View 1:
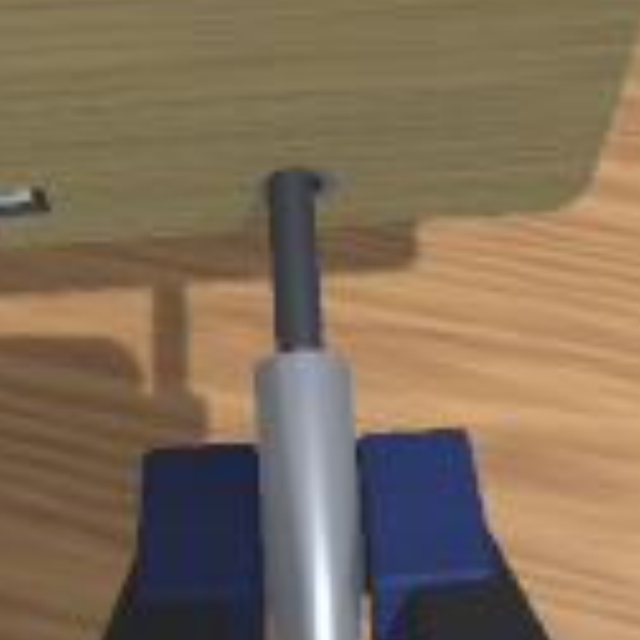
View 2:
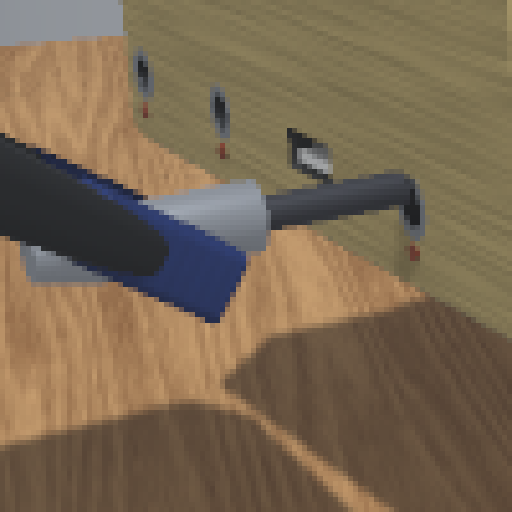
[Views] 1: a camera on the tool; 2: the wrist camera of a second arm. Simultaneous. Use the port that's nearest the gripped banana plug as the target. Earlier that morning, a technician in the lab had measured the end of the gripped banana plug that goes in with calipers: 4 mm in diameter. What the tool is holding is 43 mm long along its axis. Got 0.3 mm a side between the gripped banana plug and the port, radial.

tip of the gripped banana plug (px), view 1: (288, 175)
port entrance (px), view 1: (297, 185)
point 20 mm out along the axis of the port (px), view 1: (311, 396)
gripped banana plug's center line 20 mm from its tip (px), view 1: (302, 390)
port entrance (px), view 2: (411, 207)
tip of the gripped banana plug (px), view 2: (406, 187)
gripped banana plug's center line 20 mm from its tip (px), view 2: (238, 219)
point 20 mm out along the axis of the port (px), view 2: (243, 240)
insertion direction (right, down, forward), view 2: [0.88, -0.17, 0.44]
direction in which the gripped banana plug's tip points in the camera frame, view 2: [0.88, -0.17, 0.44]
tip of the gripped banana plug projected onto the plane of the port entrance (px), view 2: (407, 186)
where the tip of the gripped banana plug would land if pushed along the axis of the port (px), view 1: (288, 174)

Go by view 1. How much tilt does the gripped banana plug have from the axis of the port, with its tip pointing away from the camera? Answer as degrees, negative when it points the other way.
0

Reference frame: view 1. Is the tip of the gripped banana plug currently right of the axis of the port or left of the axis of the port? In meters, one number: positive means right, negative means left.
-0.0007

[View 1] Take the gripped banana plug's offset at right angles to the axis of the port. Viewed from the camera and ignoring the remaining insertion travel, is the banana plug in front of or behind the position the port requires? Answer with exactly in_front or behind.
in_front

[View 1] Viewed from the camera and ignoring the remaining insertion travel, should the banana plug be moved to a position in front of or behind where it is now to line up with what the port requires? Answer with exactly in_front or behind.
behind

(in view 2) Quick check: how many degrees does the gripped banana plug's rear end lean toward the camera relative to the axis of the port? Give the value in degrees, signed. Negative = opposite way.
0
